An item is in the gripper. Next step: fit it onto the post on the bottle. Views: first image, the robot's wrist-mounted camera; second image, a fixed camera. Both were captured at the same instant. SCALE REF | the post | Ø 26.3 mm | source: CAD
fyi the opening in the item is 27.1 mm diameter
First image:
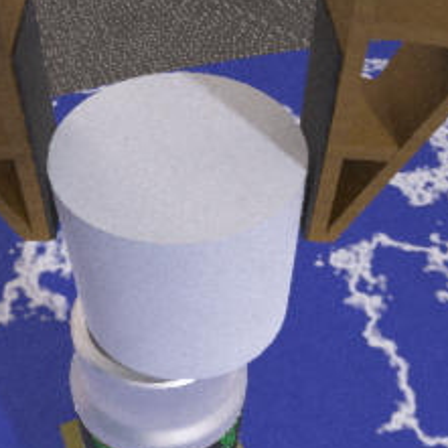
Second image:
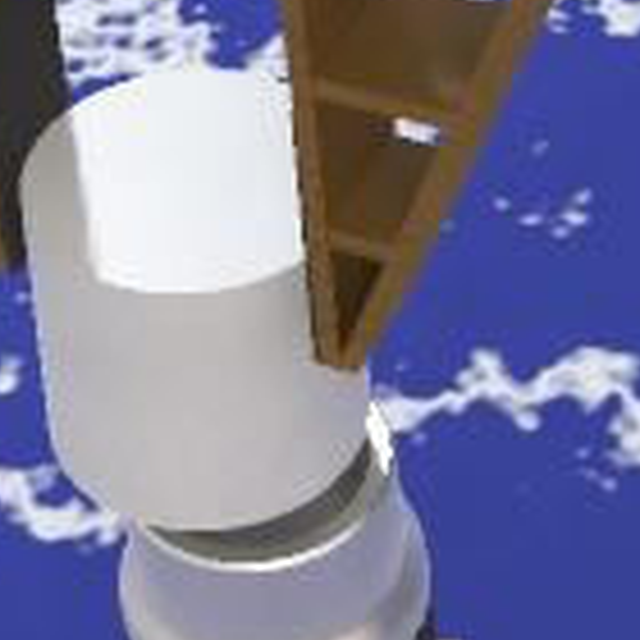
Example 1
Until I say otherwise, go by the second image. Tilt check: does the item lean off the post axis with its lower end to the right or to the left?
Left

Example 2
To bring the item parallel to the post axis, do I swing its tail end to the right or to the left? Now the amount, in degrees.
Left, 3°

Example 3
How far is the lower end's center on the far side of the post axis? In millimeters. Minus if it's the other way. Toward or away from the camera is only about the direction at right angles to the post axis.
+2.2

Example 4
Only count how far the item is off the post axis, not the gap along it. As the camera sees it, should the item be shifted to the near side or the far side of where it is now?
the near side

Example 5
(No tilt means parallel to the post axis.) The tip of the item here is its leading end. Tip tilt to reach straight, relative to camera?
2° away from the camera.

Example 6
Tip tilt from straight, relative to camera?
2° toward the camera.

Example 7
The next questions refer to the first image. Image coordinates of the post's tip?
[155, 314]

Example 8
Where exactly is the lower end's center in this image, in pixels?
[184, 293]

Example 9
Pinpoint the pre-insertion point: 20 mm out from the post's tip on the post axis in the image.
[151, 222]

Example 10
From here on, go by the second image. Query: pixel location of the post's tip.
[257, 458]

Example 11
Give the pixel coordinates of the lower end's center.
[210, 412]

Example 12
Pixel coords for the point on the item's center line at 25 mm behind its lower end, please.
[194, 211]

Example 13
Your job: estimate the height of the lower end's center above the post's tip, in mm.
4.8 mm

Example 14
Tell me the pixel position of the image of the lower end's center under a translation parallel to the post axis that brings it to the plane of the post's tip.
[215, 447]

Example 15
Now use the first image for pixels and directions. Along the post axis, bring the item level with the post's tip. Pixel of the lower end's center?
[184, 313]

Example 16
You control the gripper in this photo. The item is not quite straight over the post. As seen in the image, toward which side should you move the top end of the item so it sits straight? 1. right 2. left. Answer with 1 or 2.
1

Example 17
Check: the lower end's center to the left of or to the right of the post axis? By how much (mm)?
Right, 4.3 mm

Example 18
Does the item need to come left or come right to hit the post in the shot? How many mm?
Left, 4.3 mm
